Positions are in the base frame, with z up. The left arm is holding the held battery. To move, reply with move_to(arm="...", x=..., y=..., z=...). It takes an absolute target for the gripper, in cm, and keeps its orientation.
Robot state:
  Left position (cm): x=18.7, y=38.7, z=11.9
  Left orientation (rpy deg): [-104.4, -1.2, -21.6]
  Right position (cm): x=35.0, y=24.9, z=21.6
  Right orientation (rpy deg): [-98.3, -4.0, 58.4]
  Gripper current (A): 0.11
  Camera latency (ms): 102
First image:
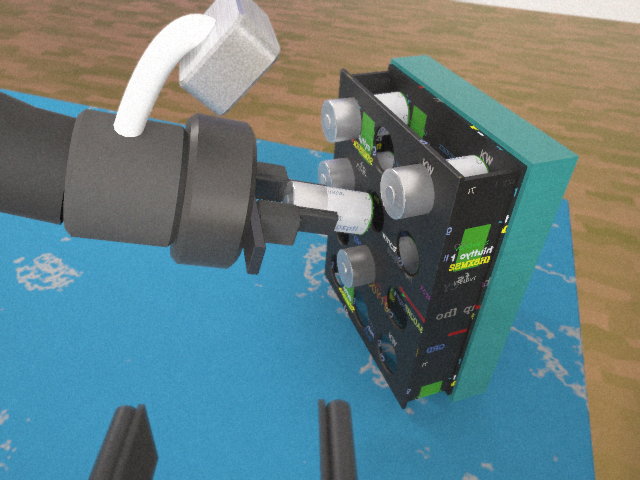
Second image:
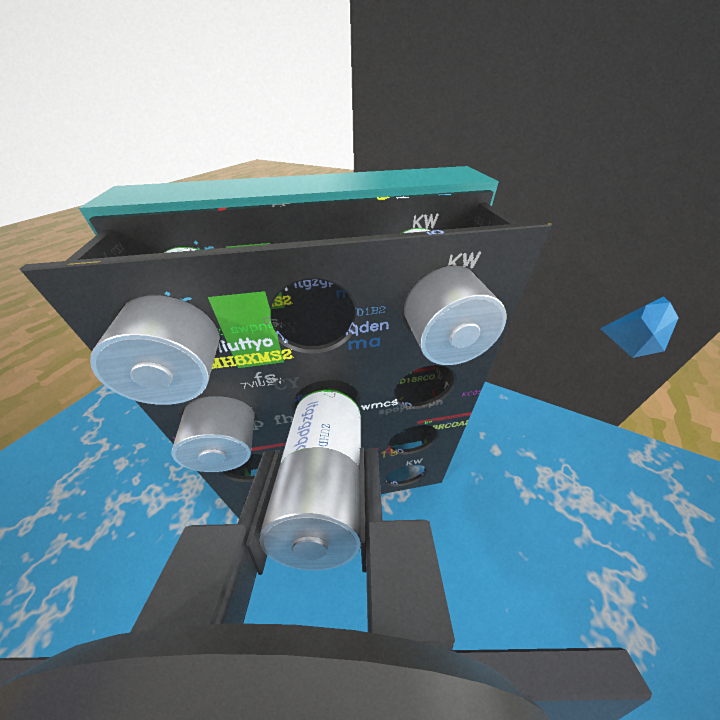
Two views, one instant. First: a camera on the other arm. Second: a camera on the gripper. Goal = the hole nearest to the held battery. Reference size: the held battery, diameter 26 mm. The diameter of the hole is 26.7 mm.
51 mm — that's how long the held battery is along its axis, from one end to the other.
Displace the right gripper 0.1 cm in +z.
move_to(arm="right", x=35.0, y=24.9, z=21.7)
